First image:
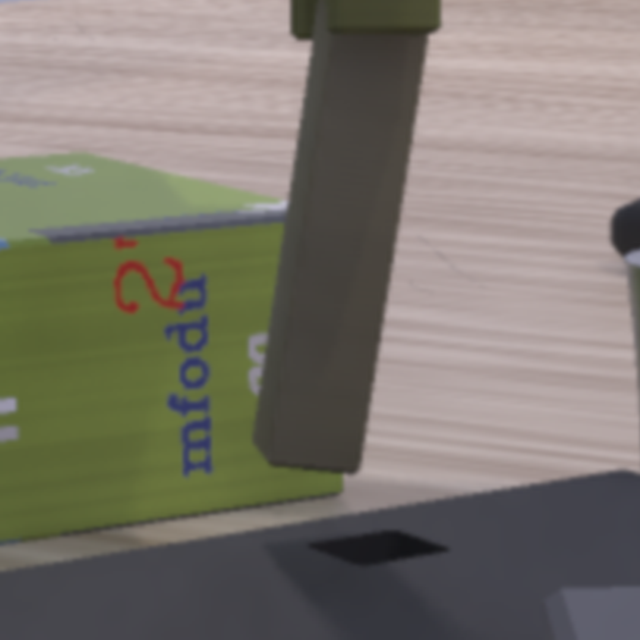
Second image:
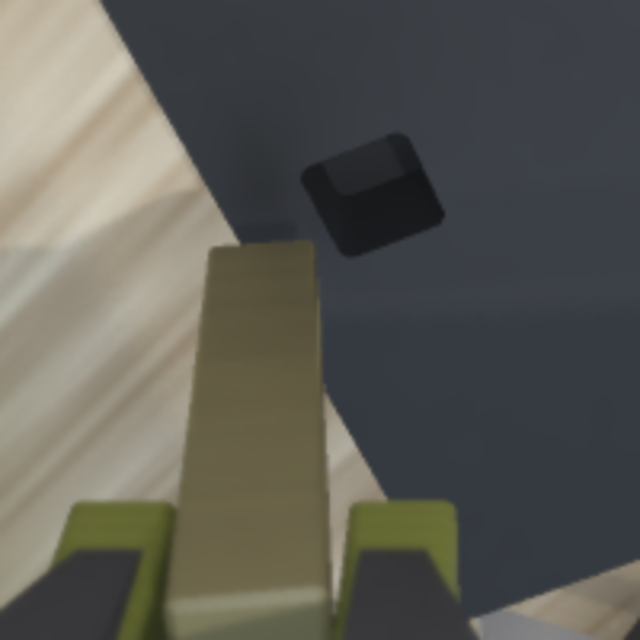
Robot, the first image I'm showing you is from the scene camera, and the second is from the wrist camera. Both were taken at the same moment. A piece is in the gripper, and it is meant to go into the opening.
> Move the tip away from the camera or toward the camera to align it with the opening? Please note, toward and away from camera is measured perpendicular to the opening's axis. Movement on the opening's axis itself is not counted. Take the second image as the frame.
toward
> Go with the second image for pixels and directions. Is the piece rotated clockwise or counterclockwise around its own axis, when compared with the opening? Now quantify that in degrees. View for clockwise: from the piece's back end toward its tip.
clockwise, 20.5°
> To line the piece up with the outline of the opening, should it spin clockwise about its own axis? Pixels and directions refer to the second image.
no
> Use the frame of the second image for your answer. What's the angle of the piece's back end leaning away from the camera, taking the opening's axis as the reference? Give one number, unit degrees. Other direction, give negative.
-9.8
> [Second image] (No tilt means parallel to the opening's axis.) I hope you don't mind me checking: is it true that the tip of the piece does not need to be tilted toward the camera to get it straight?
No
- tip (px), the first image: [304, 461]
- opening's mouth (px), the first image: [378, 547]
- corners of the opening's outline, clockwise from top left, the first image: [301, 544], [395, 528], [456, 550], [360, 567]
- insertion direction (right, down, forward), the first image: [0.00, 0.97, 0.23]
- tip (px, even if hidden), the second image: [265, 289]
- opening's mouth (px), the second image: [373, 196]
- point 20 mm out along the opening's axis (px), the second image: [386, 345]
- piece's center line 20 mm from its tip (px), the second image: [261, 412]
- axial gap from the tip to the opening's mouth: 5.6 mm
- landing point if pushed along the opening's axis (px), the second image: [266, 250]
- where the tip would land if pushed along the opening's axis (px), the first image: [306, 526]
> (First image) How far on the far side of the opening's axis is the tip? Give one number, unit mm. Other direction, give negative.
7.7
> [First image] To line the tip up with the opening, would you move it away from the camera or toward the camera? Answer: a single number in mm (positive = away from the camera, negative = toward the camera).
-7.7
